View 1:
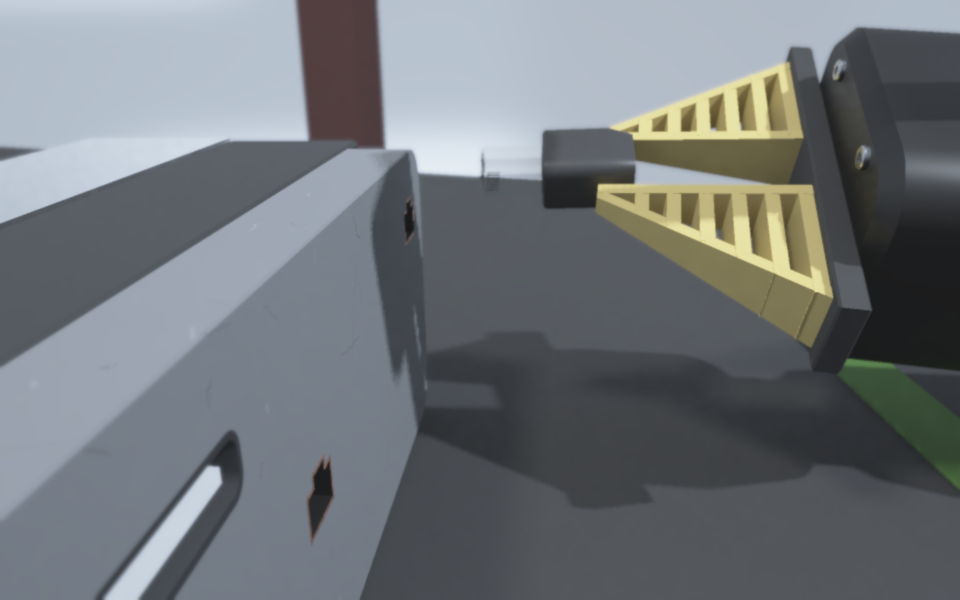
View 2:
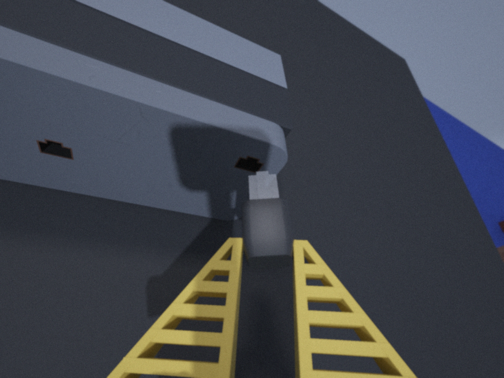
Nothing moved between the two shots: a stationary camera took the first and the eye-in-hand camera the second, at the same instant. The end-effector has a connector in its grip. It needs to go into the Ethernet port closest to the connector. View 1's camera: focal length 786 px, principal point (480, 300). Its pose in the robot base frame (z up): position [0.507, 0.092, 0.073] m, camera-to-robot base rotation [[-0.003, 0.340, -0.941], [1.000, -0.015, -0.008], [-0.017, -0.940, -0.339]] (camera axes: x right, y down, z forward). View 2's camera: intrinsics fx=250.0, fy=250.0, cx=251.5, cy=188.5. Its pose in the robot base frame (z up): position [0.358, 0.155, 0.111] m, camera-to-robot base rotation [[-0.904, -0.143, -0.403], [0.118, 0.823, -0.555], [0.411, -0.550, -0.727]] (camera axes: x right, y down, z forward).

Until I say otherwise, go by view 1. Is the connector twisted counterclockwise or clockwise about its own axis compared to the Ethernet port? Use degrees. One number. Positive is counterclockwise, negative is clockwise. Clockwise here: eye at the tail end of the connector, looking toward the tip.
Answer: 27
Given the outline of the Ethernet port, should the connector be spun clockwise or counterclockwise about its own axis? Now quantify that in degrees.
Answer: 27° clockwise
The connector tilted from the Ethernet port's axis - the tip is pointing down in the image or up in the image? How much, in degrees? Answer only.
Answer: 2° down
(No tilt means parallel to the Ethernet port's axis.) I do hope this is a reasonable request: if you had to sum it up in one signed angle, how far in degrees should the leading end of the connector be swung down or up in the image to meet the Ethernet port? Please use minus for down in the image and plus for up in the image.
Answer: +2°
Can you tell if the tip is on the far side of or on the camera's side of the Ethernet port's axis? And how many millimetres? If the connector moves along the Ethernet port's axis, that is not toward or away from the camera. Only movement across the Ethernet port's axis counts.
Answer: 3 mm to the camera's side
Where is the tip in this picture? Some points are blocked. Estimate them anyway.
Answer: (482, 171)
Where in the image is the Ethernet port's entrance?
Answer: (409, 223)
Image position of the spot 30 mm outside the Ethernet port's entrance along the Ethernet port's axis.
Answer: (524, 224)
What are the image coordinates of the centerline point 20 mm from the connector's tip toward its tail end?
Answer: (562, 168)
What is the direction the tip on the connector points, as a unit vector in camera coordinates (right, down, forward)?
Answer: [-0.99, 0.01, 0.11]
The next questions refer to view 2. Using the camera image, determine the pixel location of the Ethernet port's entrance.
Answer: (248, 165)
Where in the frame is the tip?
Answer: (262, 179)
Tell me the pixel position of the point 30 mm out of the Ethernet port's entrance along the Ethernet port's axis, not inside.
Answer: (250, 215)
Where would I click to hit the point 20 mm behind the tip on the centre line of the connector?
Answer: (265, 219)
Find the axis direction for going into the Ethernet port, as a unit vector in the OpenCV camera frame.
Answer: [-0.03, -0.81, 0.59]
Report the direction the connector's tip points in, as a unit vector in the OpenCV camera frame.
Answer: [-0.04, -0.79, 0.61]
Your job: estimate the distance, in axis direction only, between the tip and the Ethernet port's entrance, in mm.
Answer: 19
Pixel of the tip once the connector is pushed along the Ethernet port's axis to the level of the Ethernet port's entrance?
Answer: (260, 147)
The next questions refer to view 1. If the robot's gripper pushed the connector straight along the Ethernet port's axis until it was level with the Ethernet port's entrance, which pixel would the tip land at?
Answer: (406, 171)
